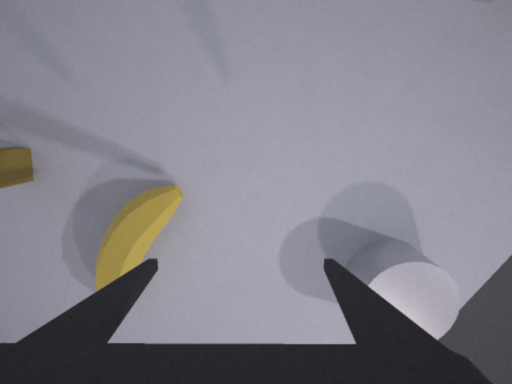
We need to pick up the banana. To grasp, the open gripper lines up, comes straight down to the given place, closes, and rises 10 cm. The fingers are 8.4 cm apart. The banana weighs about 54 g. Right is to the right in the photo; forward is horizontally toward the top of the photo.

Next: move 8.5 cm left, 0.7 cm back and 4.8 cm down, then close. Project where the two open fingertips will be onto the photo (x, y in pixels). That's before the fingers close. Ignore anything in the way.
[59, 238] and [181, 238]

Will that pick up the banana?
No.

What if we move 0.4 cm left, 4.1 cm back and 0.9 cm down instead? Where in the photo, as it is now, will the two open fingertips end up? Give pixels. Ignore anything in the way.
[161, 322] and [308, 322]

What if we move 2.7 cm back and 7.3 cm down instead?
[193, 251] and [301, 251]
